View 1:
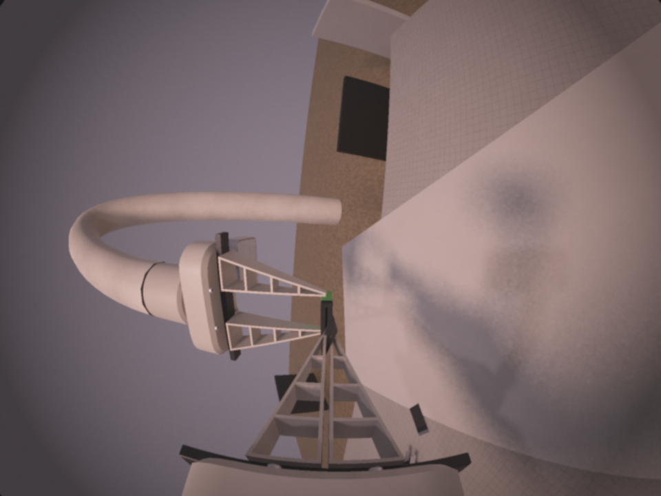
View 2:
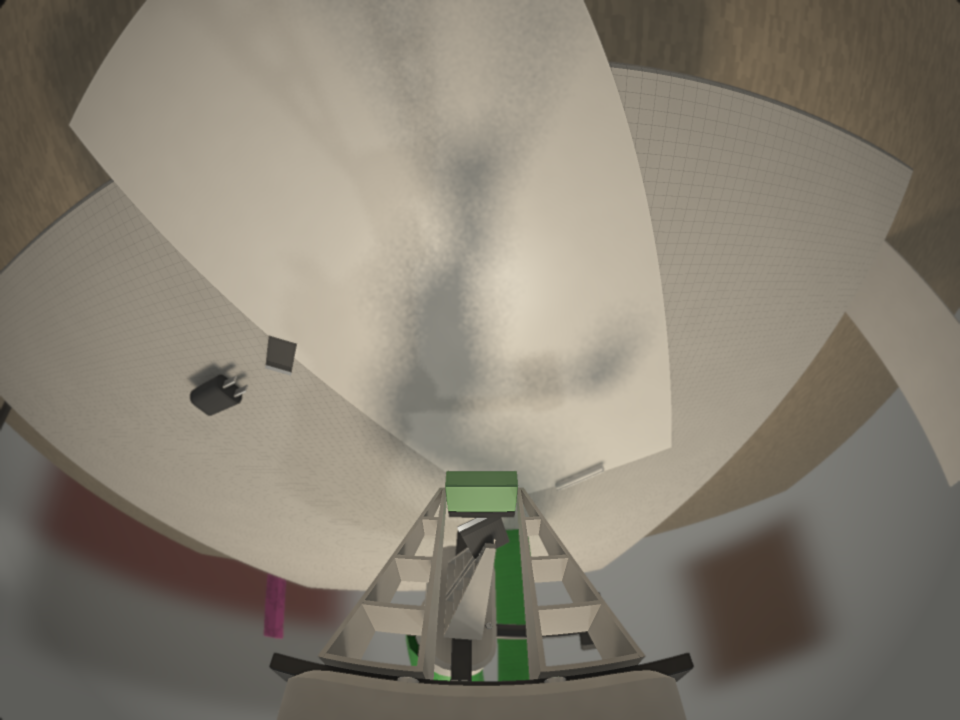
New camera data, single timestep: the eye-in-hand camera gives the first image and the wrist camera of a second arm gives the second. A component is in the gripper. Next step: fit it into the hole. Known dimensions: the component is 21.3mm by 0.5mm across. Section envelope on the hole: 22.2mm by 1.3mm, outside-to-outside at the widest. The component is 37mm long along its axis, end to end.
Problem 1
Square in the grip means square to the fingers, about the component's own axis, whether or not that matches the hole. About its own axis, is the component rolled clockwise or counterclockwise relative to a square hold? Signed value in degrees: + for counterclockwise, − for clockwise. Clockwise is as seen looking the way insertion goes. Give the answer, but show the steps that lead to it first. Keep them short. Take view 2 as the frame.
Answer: Across its tip, its midline runs from (457, 526) to (497, 507)
Square in the fingers, that would run from (456, 519) to (499, 514)
So it's rolled about 23° clockwise
=> -23
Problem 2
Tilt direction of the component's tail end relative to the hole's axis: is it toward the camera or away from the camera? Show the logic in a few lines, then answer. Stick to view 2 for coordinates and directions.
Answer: Tip at (477, 517)
20 mm back along its center line: (486, 536)
If it were straight, that would be at (477, 538)
The difference has a component of 1.1 px away from the camera
At about 1.65 px/mm, that's 1.1 / 1.65 = 0.7 mm
Its tail end leans asin(0.7 / 20) = 2° that way, so its tip points toward the camera
=> away
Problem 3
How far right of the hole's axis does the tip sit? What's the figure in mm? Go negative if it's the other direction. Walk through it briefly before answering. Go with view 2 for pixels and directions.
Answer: Tip at (477, 517), hole at (481, 510)
Gap along the axis ≈ 5.9 mm
Pushed straight in, it lands at (477, 510)
Its miss has a component of 4.1 px left
Scale that way ≈ 2.2 px/mm
Offset = 4.1 / 2.2 = 1.9 mm
=> -1.9
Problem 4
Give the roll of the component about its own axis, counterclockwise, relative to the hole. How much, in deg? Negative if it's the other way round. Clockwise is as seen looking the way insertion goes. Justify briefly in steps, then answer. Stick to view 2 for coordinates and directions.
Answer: Across its tip, its midline runs from (457, 526) to (497, 507)
Matched to the hole, that would run from (456, 519) to (499, 514)
So it's rolled about 24° clockwise
=> -24
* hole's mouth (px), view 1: (326, 321)
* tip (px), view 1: (326, 327)
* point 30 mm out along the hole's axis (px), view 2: (481, 542)
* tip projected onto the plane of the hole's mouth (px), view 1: (326, 323)
